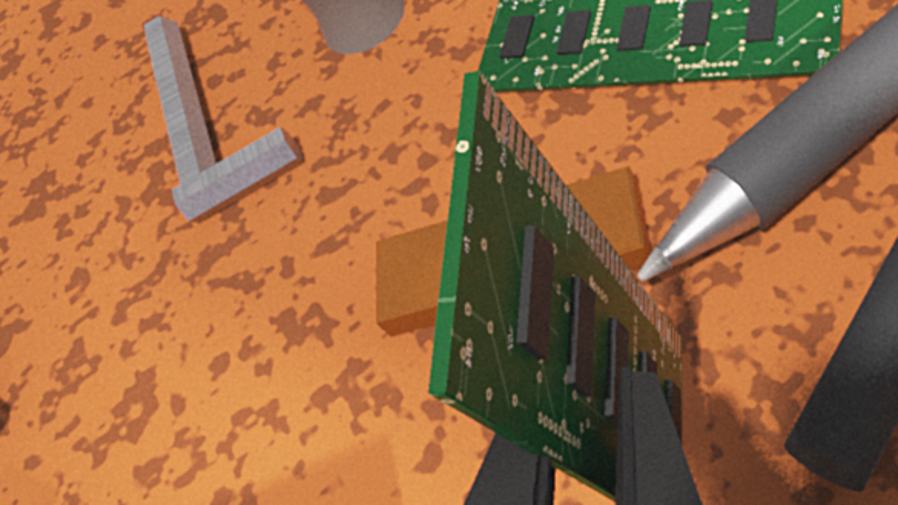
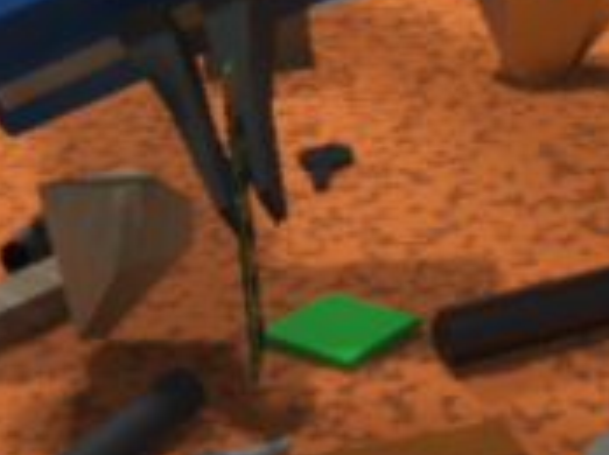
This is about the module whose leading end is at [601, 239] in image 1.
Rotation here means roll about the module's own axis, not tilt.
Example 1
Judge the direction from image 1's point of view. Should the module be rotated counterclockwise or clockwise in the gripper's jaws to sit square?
Clockwise
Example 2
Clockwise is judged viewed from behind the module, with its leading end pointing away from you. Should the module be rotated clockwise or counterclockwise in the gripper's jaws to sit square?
Clockwise
